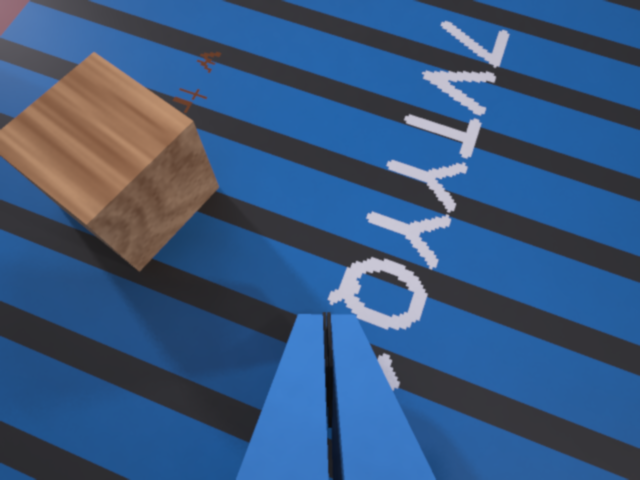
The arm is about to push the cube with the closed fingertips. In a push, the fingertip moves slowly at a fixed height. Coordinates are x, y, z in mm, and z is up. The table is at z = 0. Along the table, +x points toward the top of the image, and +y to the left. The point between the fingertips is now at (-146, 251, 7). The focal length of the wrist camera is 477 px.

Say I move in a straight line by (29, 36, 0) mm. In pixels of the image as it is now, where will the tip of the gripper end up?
(162, 207)

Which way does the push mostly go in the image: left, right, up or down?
left

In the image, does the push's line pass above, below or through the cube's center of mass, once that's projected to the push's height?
Through it

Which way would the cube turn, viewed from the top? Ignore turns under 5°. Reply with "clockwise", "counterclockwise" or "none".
none

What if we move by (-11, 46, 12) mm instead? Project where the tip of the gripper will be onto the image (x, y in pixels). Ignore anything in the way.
(57, 394)

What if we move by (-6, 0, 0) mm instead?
(326, 371)

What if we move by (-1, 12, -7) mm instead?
(270, 347)
